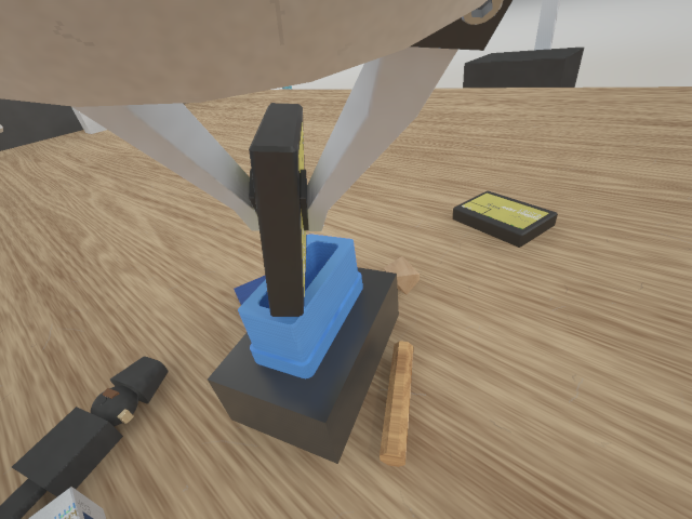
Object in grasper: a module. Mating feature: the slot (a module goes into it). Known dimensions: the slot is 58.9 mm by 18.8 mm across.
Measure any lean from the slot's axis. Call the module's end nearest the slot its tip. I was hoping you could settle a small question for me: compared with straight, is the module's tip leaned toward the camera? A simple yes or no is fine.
No
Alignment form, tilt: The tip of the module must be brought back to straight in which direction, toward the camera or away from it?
The tip must be brought back 6° toward the camera.
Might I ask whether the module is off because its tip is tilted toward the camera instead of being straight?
No
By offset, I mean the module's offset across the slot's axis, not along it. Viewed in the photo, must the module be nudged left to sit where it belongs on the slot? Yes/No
No
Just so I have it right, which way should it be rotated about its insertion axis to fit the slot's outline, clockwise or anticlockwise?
Clockwise
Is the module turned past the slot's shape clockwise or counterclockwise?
counterclockwise
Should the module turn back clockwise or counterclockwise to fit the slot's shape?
clockwise
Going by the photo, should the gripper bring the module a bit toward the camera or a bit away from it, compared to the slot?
A bit away from the camera, 7 mm.
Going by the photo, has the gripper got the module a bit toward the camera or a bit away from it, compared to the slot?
A bit toward the camera, 7 mm.
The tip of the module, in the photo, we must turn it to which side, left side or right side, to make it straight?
right
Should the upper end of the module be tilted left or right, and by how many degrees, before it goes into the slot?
Left, 9 degrees
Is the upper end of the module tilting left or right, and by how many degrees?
Right, 9 degrees
